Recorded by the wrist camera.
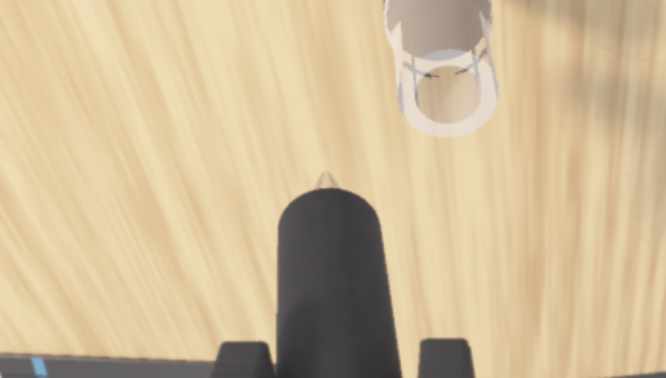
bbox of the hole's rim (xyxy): [414, 65, 482, 123]

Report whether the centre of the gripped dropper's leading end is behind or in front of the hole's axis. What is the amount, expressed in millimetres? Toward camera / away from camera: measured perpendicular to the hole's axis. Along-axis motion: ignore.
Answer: 11.7 mm behind
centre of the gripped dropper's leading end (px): (326, 176)
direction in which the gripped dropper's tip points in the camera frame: [-0.16, -0.65, 0.74]

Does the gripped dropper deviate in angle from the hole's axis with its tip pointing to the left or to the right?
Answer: left

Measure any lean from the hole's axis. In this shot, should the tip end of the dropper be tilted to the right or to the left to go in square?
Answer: It should be tilted to the right.
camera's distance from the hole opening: 15.3 cm

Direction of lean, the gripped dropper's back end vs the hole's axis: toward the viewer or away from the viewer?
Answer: toward
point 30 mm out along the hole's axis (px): (463, 214)
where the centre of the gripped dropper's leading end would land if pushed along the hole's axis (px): (326, 155)
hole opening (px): (448, 95)
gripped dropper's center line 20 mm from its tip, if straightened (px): (323, 258)
